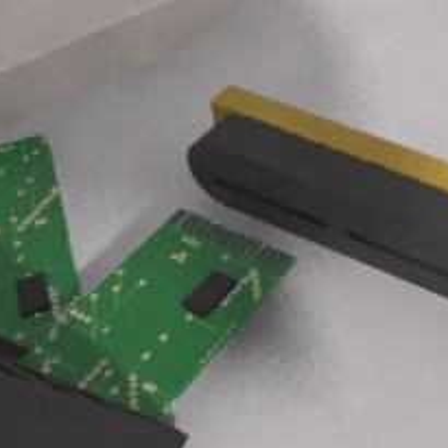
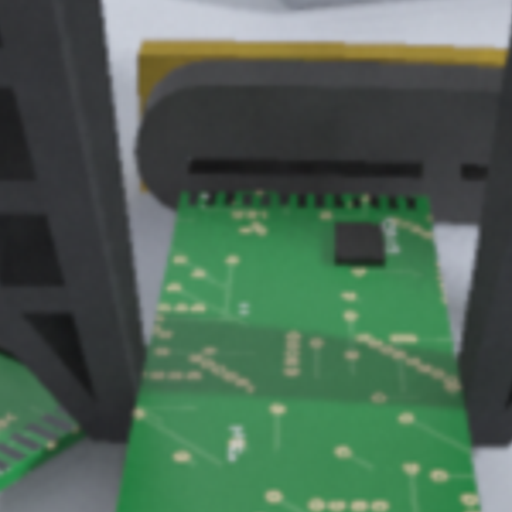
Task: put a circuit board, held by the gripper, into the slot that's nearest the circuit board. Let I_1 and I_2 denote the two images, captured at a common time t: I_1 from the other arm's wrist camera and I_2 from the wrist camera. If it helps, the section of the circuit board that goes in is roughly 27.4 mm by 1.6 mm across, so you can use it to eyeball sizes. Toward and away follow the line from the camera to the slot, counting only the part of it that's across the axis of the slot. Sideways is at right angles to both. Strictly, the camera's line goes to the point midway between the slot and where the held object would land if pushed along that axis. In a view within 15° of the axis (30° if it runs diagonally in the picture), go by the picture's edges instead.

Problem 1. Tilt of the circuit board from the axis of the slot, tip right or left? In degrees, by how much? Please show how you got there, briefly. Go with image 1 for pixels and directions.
Tip at [237, 234]
30 mm back along its center line: [124, 351]
If it were straight, that would be at [124, 351]
The difference has a component of 0.1 px left
At about 5.91 px/mm, that's 0.1 / 5.91 = 0.0 mm
Its tail end leans asin(0.0 / 30) = 0° that way
Answer: 0 deg
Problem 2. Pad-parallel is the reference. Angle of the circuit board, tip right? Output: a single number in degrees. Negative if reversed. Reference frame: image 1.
0
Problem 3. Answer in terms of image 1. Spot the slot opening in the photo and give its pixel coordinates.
[268, 201]
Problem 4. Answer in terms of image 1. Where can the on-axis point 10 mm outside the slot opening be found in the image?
[236, 234]
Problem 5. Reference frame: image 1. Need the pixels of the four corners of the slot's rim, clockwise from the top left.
[212, 175], [326, 221], [327, 228], [213, 182]
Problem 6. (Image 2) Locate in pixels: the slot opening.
[305, 167]
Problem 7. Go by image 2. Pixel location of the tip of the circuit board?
[304, 200]
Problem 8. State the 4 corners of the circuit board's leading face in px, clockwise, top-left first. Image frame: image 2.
[181, 191], [427, 196], [426, 209], [182, 205]
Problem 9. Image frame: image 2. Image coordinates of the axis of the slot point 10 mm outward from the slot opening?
[304, 200]
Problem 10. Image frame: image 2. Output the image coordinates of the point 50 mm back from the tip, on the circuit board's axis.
[300, 440]
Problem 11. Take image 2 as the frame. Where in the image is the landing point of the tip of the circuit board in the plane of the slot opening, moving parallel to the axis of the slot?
[305, 168]
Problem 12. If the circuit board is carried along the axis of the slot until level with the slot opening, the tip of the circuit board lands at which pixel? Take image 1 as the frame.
[268, 201]
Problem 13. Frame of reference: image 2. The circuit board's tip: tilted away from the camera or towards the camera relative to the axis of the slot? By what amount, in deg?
0 deg
